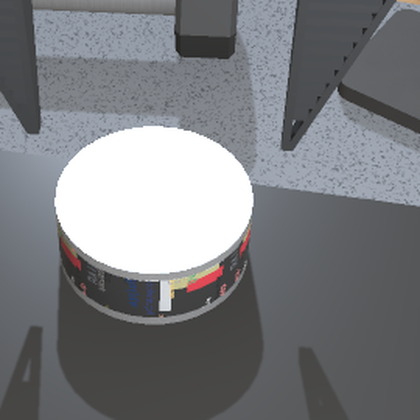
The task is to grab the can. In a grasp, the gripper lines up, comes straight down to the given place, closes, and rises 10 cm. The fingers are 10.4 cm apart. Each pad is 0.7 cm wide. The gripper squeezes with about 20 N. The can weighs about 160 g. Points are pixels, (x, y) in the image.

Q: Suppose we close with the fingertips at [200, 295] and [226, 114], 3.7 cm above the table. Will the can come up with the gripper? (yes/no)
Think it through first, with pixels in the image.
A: Way in: clear.
Between the pads: nothing. They close 0.2 cm short of it.
Answer: no
